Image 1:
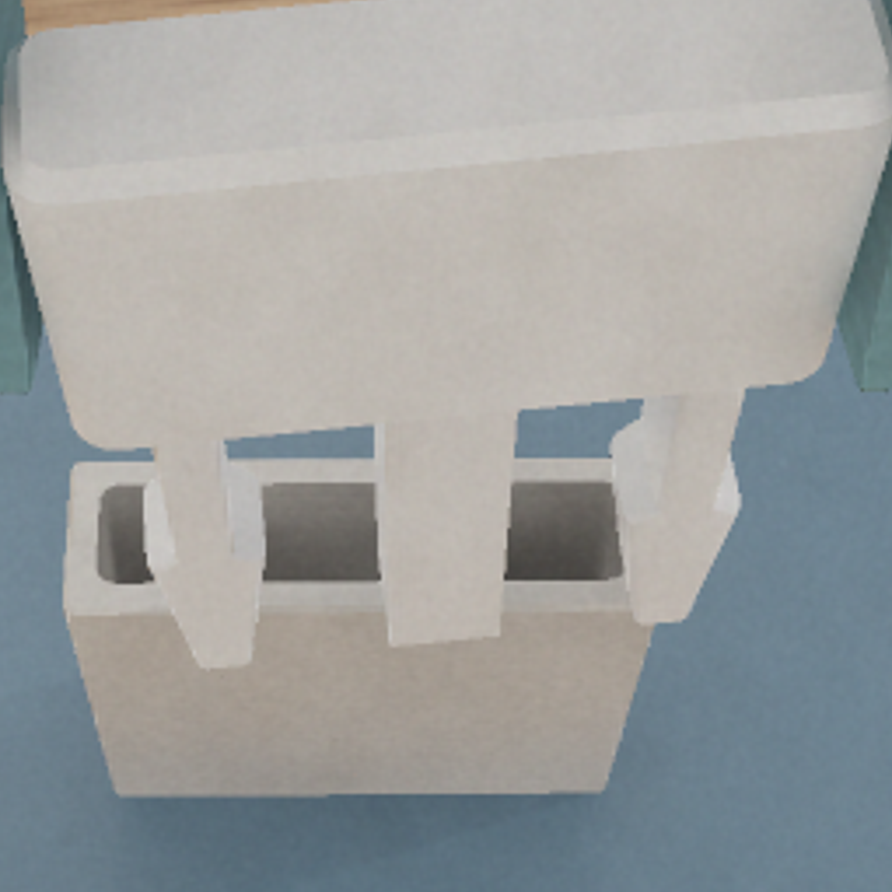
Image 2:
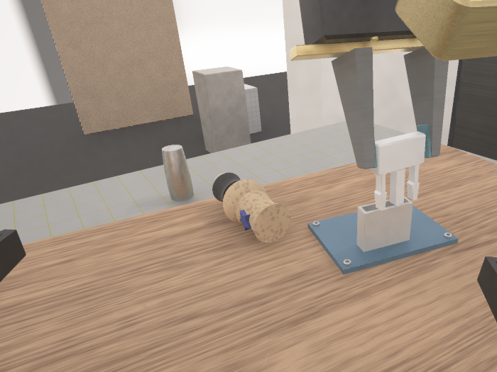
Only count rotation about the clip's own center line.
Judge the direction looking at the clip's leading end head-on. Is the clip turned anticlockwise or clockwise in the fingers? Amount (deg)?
clockwise, 5.2 degrees

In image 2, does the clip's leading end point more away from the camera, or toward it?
away

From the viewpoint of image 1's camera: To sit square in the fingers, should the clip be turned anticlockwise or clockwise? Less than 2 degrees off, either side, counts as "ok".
clockwise
